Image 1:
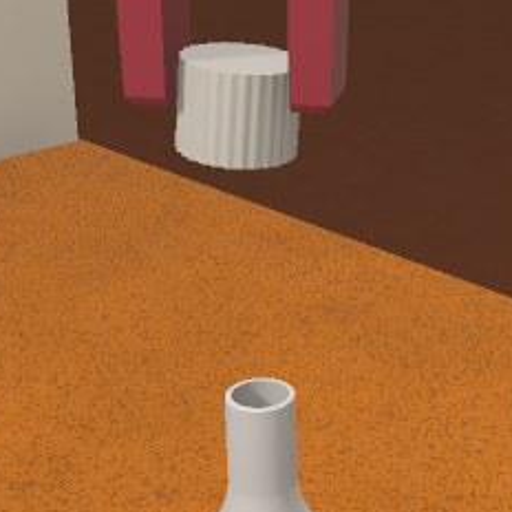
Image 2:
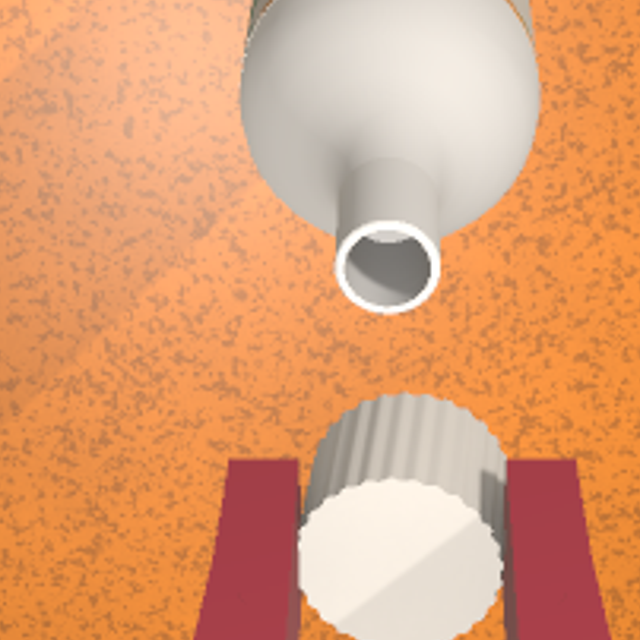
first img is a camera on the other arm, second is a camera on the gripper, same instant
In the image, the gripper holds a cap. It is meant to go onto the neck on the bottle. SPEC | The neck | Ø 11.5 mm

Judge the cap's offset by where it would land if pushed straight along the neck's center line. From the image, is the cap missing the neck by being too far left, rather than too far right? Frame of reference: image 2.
No

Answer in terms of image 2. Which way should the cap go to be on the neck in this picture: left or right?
left

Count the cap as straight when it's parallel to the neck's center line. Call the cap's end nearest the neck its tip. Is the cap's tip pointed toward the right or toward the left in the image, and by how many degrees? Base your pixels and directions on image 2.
Toward the right, 5°

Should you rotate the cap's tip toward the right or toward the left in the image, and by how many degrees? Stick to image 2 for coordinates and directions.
Toward the left, 5°
